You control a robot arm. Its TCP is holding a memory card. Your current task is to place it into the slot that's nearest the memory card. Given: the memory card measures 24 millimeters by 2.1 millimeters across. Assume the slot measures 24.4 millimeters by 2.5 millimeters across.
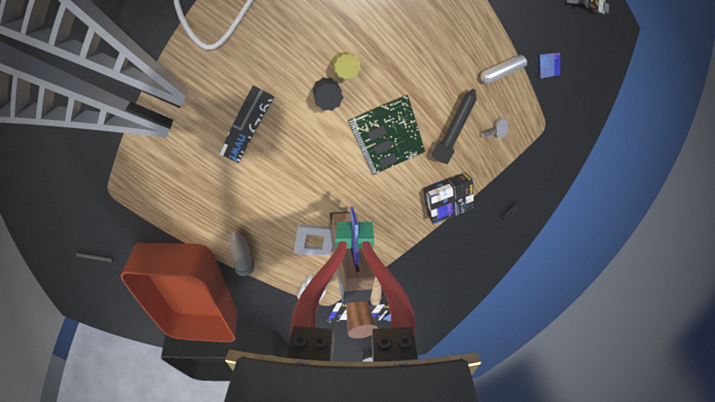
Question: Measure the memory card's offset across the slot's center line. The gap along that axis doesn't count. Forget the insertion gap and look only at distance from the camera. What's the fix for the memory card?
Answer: Move it toward the camera.
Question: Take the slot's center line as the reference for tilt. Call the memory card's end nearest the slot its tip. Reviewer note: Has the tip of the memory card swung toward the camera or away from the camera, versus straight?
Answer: The tip has swung 7° toward the camera.
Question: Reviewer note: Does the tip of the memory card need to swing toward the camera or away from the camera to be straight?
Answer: The tip needs to swing 7° away from the camera.
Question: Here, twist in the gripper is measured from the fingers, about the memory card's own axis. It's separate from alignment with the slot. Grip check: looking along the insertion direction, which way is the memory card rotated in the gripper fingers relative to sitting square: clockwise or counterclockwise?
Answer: Counterclockwise
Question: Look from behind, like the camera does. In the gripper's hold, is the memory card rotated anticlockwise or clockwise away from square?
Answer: It's rotated anticlockwise by 8 degrees.
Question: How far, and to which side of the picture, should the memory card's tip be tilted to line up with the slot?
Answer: 7° to the left
